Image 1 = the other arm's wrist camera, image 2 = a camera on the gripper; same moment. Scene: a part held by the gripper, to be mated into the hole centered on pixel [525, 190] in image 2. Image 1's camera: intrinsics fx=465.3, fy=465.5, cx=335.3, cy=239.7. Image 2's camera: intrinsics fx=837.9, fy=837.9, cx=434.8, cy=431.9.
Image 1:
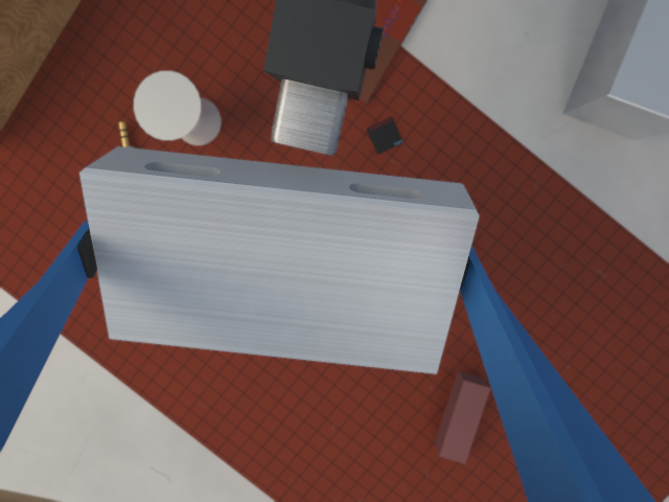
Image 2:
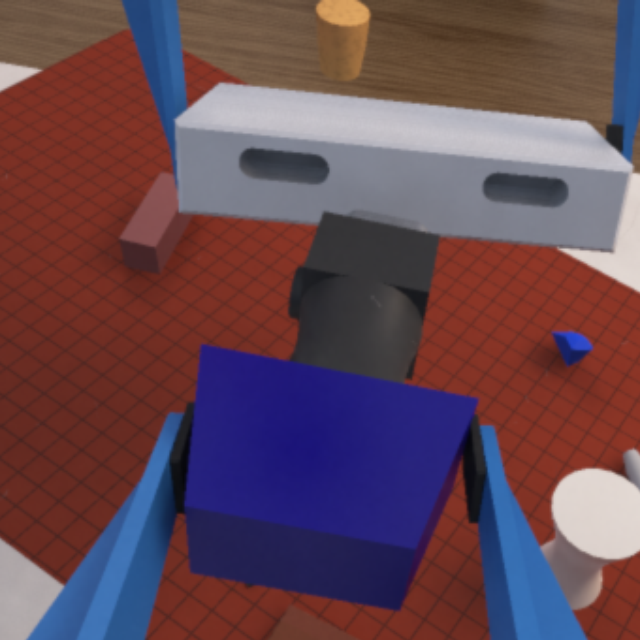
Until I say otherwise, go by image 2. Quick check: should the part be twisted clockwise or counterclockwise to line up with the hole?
counterclockwise

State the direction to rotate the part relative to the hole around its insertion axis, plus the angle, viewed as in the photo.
counterclockwise, 4°

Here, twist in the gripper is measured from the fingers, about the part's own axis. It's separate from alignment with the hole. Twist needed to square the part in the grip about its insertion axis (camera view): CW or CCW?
CCW

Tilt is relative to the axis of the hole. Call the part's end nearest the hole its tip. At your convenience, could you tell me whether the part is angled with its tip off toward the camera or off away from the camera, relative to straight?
Toward

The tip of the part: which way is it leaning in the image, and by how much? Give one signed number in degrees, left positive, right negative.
-12°

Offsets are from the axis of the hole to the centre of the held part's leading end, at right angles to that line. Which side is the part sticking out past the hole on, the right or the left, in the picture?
left

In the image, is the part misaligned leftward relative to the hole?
Yes
